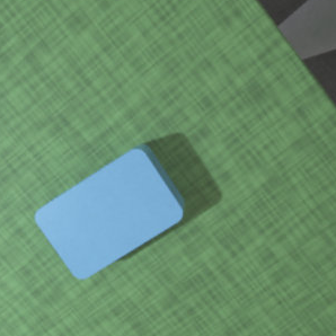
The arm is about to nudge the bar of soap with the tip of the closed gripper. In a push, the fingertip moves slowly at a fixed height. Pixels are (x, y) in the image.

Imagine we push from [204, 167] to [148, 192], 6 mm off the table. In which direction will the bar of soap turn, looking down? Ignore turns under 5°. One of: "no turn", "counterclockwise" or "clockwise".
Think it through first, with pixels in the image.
In the image, it goes mostly left.
The center of mass is at [112, 210].
The push's line passes through the center of mass.
Pushing left, through the center of mass, slides it with almost no turn.
Answer: no turn
